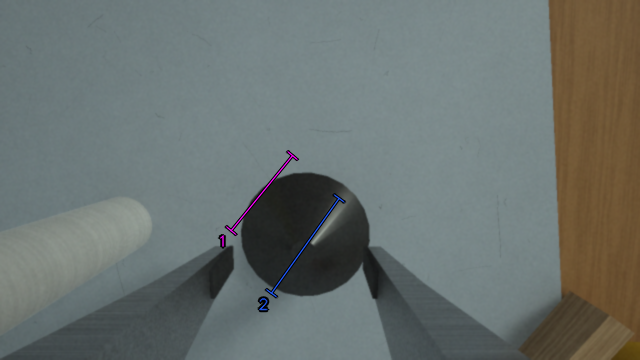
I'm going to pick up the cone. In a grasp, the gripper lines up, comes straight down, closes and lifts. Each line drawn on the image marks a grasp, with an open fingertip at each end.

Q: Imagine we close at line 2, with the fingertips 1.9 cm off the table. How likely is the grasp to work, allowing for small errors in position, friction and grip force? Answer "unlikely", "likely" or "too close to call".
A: unlikely
